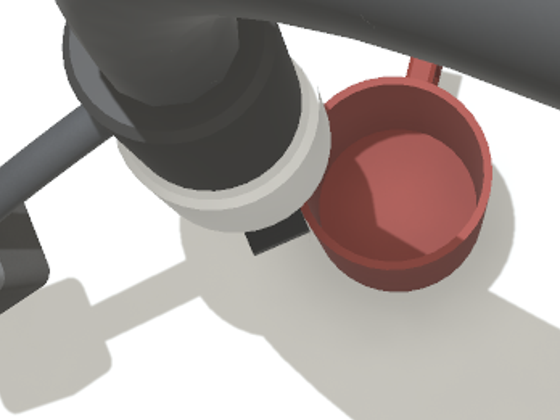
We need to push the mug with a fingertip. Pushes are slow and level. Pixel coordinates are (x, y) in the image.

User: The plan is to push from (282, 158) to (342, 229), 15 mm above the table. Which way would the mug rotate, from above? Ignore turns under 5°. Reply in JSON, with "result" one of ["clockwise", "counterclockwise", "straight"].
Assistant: {"result": "counterclockwise"}
